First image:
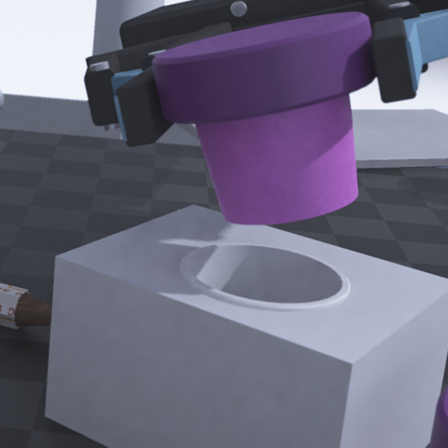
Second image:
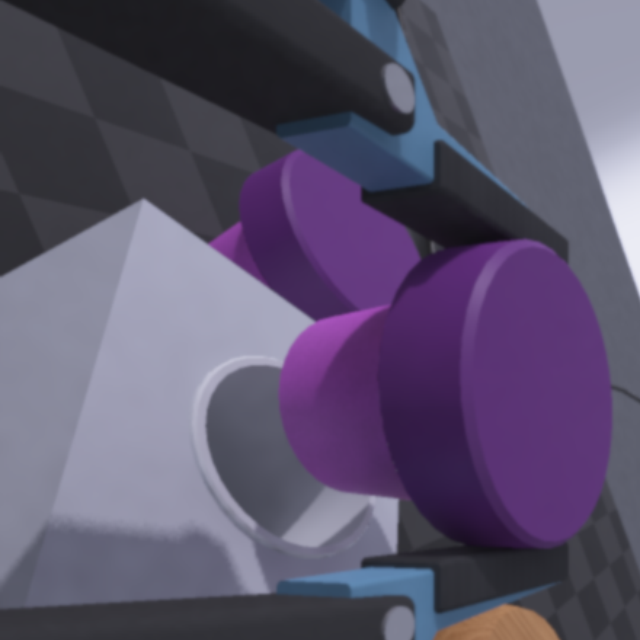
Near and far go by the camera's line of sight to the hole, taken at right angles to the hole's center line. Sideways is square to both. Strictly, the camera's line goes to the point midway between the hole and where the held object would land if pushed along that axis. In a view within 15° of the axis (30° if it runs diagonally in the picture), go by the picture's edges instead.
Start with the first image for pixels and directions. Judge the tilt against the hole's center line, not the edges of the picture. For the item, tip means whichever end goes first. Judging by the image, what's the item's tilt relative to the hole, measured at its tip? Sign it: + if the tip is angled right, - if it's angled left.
17°
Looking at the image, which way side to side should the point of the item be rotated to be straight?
Left
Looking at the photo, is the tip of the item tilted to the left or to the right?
To the right.
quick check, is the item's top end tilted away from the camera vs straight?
yes
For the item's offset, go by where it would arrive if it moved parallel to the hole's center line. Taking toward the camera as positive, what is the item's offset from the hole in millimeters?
-2.3 mm
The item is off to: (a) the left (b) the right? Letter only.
b
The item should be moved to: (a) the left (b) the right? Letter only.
a
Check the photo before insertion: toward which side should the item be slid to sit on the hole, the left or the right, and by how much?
The left, 3.4 mm
